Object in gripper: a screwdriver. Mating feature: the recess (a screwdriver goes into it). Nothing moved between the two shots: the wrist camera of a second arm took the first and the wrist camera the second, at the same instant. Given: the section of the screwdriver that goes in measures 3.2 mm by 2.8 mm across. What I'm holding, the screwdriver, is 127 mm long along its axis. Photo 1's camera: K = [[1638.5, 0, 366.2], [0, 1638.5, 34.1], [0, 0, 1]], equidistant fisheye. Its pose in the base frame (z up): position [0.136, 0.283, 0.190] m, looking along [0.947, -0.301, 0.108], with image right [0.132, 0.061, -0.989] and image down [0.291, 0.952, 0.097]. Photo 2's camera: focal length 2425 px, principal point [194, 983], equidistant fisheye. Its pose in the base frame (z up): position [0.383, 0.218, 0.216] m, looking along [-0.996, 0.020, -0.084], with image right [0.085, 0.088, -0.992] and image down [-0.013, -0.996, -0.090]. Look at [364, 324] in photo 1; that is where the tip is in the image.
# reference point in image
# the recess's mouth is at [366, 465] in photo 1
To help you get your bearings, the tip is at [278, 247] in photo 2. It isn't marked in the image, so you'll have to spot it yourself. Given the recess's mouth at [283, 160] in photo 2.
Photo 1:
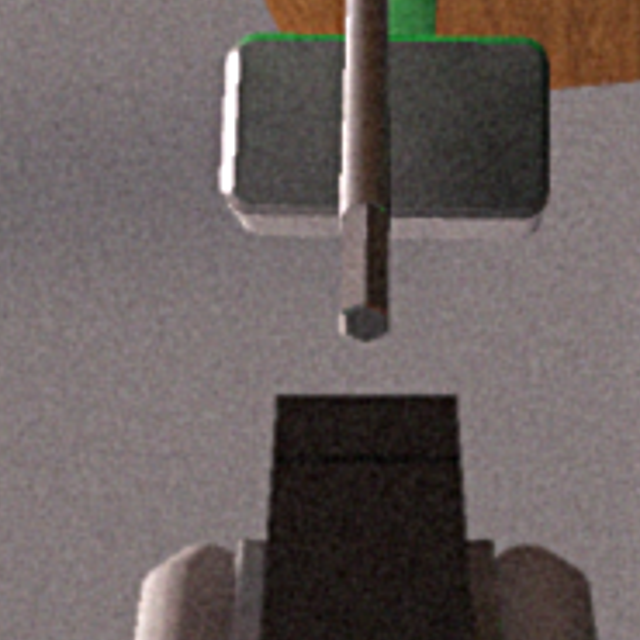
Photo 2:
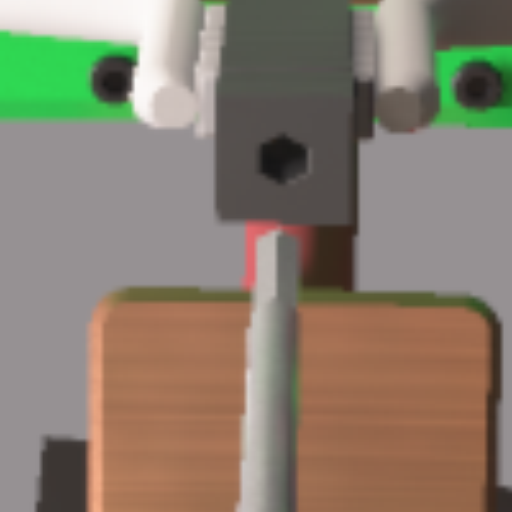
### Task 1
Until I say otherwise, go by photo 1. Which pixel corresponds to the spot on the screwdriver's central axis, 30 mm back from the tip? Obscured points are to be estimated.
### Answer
[367, 60]
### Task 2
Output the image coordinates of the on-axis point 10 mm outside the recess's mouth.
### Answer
[366, 352]
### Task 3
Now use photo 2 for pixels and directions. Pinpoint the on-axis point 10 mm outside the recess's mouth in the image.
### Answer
[280, 218]
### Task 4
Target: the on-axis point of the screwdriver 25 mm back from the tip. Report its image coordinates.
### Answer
[270, 450]
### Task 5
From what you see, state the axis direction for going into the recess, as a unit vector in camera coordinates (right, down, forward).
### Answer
[0.05, -0.67, 0.74]
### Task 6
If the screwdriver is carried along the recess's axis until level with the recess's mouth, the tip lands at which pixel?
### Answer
[281, 191]
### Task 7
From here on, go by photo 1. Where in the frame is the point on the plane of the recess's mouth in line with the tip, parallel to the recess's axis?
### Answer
[364, 431]
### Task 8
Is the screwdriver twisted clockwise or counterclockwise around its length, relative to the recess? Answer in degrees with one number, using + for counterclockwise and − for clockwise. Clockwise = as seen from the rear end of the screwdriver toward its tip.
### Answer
1
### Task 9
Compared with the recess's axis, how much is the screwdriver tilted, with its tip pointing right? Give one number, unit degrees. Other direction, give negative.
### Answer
0
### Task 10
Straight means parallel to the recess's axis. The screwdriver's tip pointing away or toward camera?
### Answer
away
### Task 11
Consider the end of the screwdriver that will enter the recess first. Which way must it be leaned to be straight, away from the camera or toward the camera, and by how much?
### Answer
Toward the camera, 3°
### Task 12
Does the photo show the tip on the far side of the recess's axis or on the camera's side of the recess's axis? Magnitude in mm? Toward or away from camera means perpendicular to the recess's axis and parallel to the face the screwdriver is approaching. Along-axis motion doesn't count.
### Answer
Camera's side, 2 mm
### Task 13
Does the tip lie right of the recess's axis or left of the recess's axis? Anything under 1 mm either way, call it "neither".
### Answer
neither
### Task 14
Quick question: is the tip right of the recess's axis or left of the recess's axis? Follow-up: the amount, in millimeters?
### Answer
0 mm
